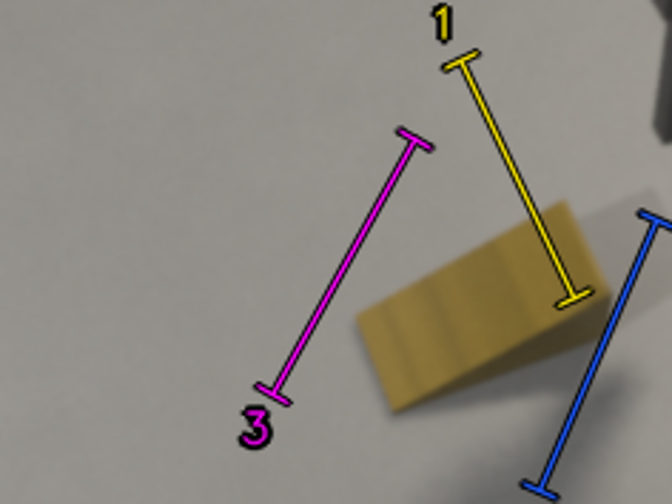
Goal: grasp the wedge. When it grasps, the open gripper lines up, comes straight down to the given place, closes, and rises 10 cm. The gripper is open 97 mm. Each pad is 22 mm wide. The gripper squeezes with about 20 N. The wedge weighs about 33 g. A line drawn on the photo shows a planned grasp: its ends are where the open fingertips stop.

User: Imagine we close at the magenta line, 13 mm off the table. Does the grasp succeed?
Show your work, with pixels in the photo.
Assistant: Open fingertips: [272, 394] and [415, 139]
Way in: clear.
Between the pads: nothing. They close 8 mm short of it.
Answer: No
